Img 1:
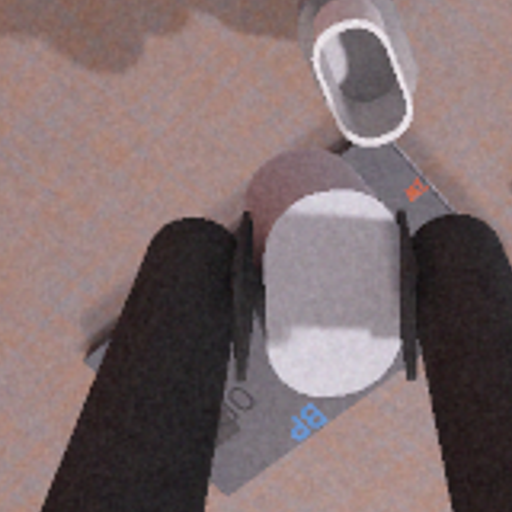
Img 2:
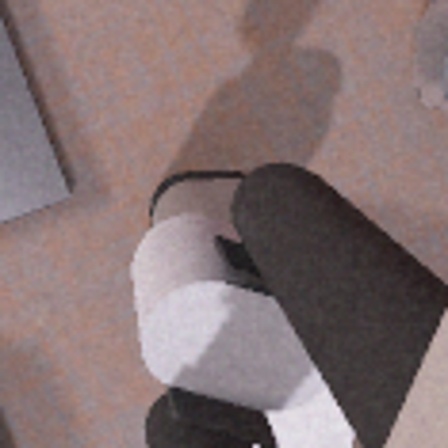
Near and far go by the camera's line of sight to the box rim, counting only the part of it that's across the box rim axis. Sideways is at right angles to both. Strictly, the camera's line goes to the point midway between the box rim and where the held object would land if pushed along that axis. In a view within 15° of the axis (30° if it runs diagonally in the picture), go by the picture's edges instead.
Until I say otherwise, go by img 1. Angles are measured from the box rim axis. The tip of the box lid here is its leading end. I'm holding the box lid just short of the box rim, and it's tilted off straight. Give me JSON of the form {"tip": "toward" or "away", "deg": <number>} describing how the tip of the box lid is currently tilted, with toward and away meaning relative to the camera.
{"tip": "away", "deg": 5}
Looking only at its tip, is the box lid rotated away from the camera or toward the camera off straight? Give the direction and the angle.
Away from the camera, 5°
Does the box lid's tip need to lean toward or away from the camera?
It needs to lean toward the camera.
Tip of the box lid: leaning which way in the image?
Left
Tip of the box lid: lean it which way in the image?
Right
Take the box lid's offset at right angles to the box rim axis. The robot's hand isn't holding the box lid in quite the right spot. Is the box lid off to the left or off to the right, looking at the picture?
It's off to the left.
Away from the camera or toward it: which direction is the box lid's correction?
Toward the camera.
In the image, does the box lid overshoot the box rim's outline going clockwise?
Yes.
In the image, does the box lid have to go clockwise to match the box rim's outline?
No.
